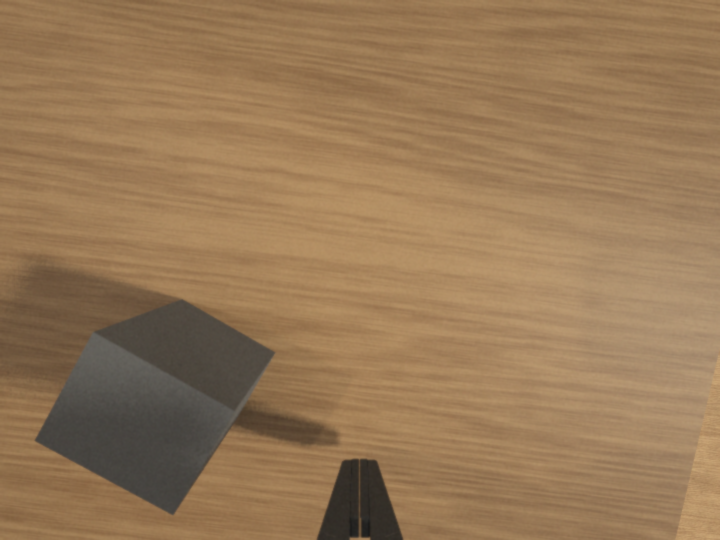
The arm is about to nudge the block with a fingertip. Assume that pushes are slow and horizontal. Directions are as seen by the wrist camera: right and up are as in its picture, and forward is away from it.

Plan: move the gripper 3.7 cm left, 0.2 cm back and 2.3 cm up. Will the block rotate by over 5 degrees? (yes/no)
no

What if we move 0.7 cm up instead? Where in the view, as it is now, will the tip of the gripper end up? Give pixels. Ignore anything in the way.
[359, 442]

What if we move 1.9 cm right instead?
[421, 466]

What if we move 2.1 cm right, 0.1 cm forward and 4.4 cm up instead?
[426, 323]
